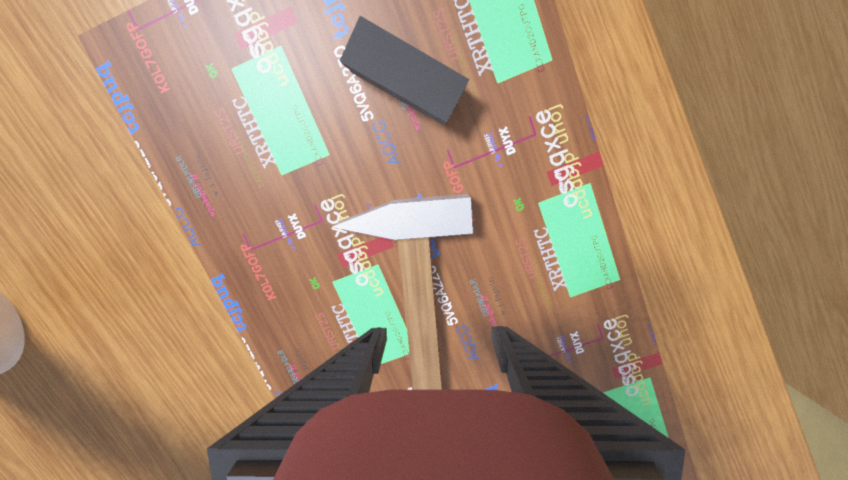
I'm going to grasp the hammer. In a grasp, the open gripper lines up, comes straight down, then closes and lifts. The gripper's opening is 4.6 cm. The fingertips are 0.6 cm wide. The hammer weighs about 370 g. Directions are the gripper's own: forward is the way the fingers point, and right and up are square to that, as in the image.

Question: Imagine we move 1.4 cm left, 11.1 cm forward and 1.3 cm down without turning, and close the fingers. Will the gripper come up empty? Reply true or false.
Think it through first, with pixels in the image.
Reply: Open fingertips: (387, 280) and (450, 279)
Their height above the table: 0.7 cm
Way in: clear.
The fingers overlap it by 1.1 cm from their tips.
Width at the pads: 2.1 cm
Once gripped, the pads press on it head-on.
Weight: about 370 g
Center of mass: (417, 234), 3.5 cm horizontally from the middle of where it's gripped
The pads can hold that.
Answer: false
